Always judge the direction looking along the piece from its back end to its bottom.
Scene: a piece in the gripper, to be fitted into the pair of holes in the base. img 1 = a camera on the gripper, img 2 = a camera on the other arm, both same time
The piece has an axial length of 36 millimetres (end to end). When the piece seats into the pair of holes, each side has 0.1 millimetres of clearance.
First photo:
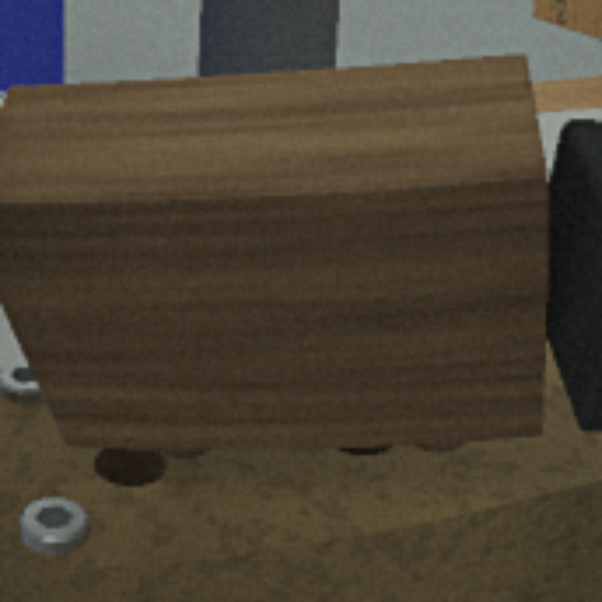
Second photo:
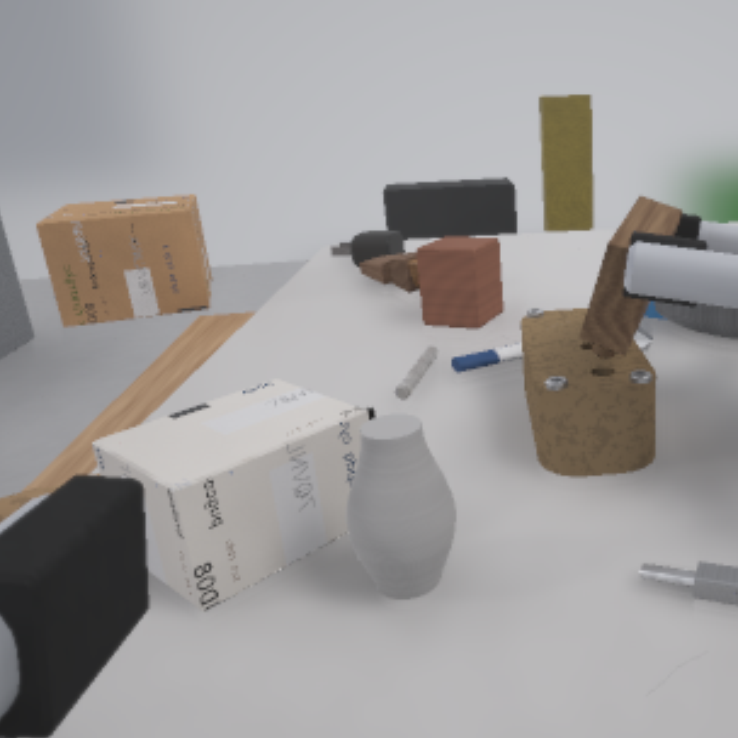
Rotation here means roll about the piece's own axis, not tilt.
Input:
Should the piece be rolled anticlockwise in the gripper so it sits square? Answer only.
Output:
Yes
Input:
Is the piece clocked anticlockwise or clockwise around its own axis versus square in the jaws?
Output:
Clockwise
